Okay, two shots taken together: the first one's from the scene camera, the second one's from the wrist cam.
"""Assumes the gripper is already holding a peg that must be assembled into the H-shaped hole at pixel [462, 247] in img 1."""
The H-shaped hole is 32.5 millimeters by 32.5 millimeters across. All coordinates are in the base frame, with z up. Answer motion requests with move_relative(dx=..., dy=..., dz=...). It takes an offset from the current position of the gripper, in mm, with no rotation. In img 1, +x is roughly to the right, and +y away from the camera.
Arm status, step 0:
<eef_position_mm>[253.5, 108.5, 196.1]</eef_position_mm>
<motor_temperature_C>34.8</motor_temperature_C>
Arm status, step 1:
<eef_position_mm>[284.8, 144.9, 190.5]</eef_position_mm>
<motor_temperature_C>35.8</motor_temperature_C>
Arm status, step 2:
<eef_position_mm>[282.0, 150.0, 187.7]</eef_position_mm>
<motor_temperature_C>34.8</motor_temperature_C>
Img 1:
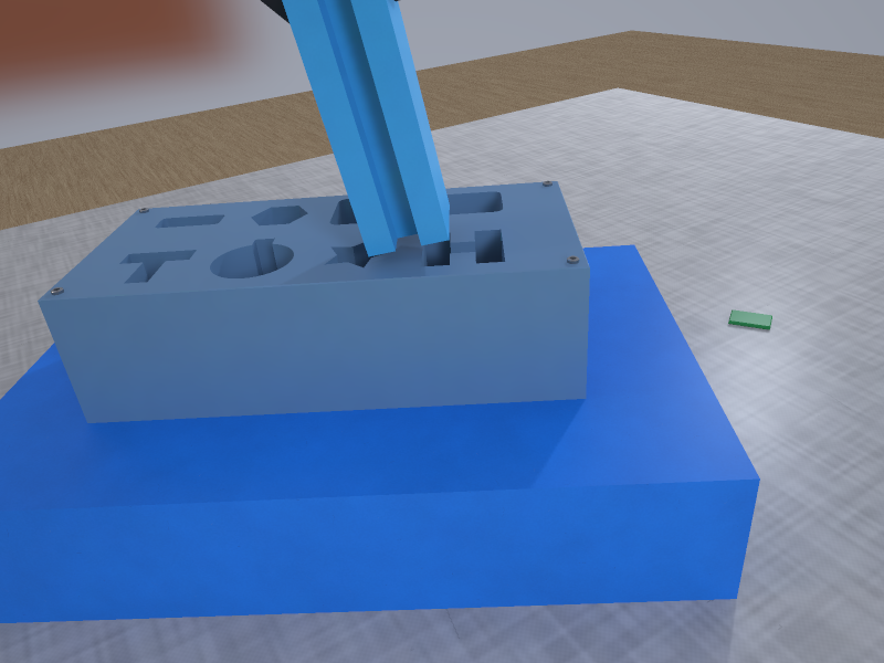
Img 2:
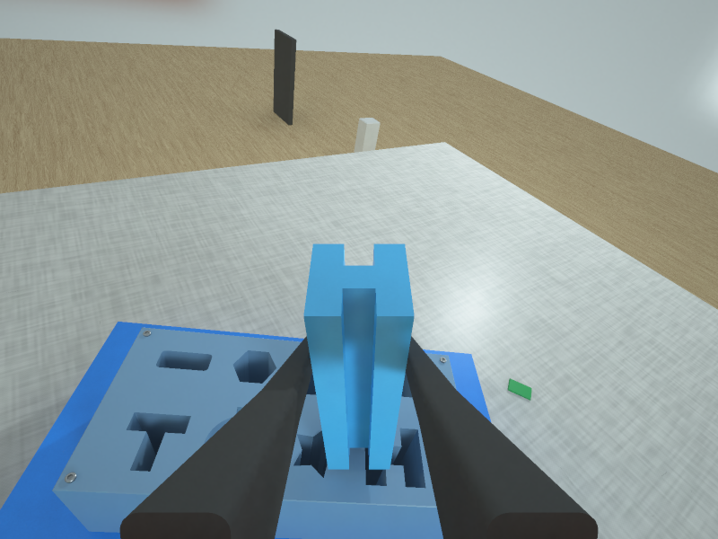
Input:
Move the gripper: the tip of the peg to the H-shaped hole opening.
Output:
move_relative(dx=20.7, dy=-5.2, dz=-6.9)

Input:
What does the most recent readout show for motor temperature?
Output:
34.8 C

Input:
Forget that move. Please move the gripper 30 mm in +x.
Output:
move_relative(dx=30.0, dy=0.0, dz=0.0)
